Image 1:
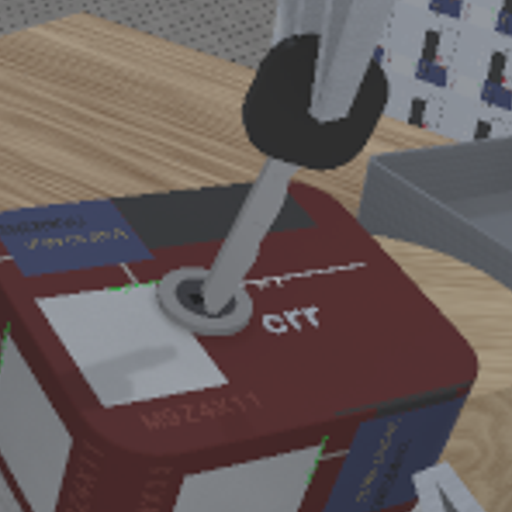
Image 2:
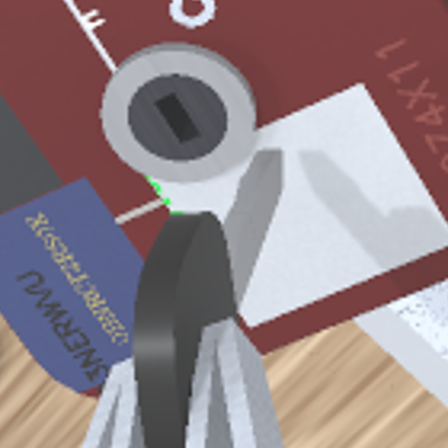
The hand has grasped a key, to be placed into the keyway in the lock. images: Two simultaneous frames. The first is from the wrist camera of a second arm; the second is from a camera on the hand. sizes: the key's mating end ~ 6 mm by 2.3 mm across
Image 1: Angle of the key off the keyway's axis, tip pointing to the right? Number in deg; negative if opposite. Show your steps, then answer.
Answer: Tip at [210, 309]
30 mm back along its center line: [280, 172]
If it were straight, that would be at [251, 172]
The difference has a component of 27.7 px to the right
At about 5.88 px/mm, that's 27.7 / 5.88 = 4.7 mm
Its tail end leans asin(4.7 / 30) = 9° that way, so its tip points to the left
Final answer: -9
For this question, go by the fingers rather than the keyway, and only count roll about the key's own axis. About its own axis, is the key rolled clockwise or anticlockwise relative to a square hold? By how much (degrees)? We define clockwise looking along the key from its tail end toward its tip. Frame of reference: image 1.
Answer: clockwise, 21 deg
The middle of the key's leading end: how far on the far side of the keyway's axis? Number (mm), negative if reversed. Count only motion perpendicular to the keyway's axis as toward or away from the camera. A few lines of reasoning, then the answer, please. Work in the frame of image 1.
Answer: Image 1: tip at [210, 309], keyway at [205, 297]
Image 2: tip at [273, 156], keyway at [177, 118]
Let g be the gap along the axis, d the offset away from image 1's camera, and s the offset to the right in image 1
s ≈ 1.5 mm
In image 1 it looks -1.8 mm out along the axis: 0.81 g + 0.59 d = -1.8
In image 2 it looks 11.7 mm across the axis (right is positive): -1.0 d - 0.06 s = 11.7
Solving: g = 6.4 mm, d = -11.8 mm
Final answer: -11.8
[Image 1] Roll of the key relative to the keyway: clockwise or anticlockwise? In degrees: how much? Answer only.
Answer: clockwise, 21 deg
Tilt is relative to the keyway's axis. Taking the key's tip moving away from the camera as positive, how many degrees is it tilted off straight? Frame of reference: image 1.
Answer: -7°
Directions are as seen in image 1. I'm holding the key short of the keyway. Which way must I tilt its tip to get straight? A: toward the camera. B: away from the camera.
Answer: B
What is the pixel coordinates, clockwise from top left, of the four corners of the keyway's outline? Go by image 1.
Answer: [187, 295], [216, 290], [223, 299], [194, 304]
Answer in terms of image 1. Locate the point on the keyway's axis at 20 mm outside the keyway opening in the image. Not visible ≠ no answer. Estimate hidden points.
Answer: [231, 212]
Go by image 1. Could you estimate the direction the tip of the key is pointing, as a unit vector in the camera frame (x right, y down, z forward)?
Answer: [-0.36, 0.81, 0.47]
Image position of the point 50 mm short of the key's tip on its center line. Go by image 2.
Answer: [177, 395]
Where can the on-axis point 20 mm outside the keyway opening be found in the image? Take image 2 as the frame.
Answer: [152, 218]
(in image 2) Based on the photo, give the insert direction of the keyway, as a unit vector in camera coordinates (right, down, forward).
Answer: [0.05, -0.38, 0.93]
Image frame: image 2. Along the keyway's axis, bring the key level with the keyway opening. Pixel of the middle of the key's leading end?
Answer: [277, 126]
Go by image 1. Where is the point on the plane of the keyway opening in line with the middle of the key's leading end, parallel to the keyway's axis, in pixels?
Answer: [202, 336]
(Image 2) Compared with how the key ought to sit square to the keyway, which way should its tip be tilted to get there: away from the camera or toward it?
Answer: Toward it
